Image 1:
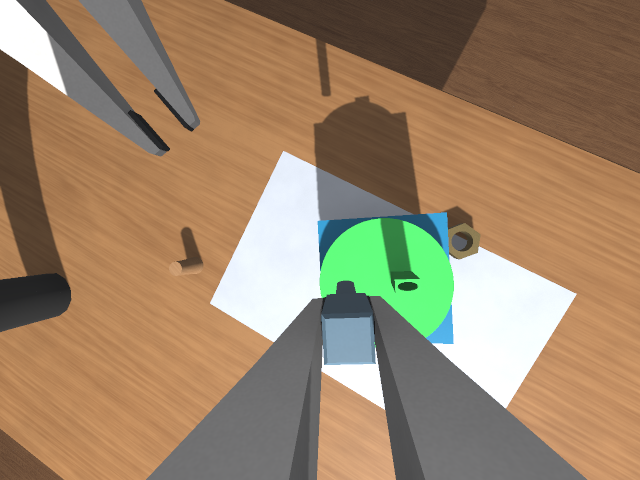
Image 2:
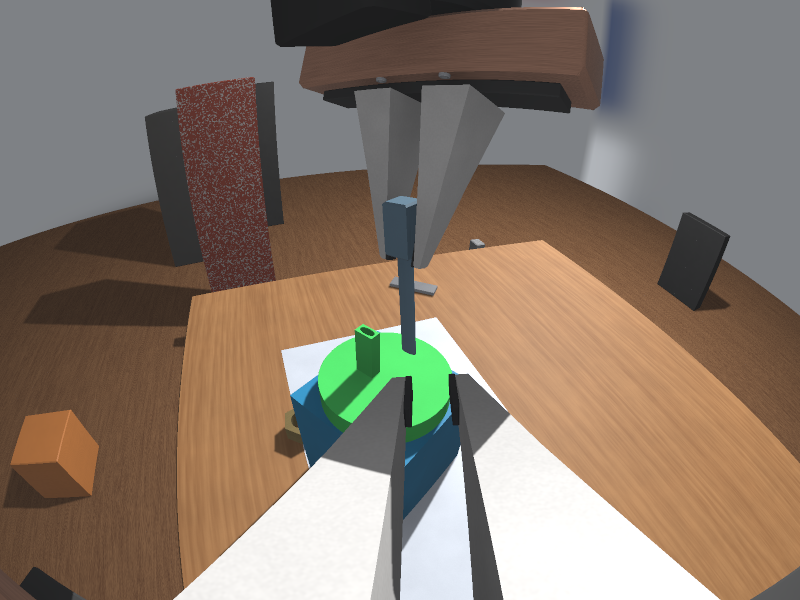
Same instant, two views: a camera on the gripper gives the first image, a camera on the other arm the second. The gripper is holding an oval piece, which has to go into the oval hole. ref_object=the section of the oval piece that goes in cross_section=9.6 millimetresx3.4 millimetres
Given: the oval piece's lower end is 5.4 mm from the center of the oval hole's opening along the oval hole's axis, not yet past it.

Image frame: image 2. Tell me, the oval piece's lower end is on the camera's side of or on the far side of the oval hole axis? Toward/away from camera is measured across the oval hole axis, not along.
camera's side
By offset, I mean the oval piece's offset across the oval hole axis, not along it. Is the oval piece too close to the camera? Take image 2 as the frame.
Yes.
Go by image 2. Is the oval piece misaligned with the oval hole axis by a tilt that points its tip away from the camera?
no
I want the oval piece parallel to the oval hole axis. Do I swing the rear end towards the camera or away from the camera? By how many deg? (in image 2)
4 degrees towards
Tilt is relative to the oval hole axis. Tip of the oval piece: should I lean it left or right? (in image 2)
Left.
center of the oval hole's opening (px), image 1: (407, 286)
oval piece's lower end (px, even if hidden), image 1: (345, 283)
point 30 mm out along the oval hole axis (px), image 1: (416, 298)
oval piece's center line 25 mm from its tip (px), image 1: (345, 292)
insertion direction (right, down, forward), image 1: [0.17, -0.02, 0.99]
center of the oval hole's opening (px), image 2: (367, 331)
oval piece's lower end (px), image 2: (408, 352)
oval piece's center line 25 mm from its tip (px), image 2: (407, 315)
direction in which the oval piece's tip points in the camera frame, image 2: [0.04, 0.86, 0.51]
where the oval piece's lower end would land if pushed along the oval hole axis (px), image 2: (408, 359)
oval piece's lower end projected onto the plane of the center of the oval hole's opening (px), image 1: (346, 281)
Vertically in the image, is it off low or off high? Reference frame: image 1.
High
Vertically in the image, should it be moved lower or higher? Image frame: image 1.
Lower
